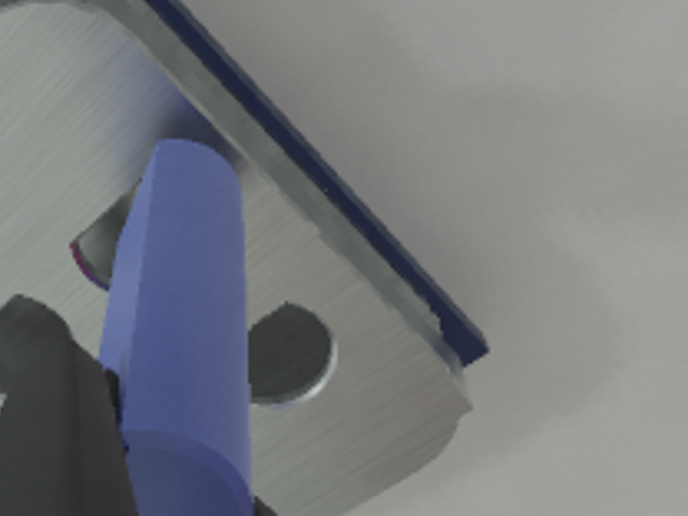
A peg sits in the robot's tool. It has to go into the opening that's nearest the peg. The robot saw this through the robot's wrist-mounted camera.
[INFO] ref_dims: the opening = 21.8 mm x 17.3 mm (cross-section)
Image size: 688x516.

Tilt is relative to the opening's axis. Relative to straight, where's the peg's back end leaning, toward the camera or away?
It's leaning toward the camera.

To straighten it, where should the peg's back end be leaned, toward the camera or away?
It should be leaned away from the camera.

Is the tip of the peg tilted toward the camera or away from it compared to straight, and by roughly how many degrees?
Away from the camera, 1.9°

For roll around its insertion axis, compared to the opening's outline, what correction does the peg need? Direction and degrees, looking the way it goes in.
Clockwise 25.0°

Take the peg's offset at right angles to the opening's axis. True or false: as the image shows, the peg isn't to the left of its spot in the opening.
True

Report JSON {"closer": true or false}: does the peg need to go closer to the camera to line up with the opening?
{"closer": false}

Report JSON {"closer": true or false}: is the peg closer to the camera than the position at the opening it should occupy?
{"closer": true}

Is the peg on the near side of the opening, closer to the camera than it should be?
Yes
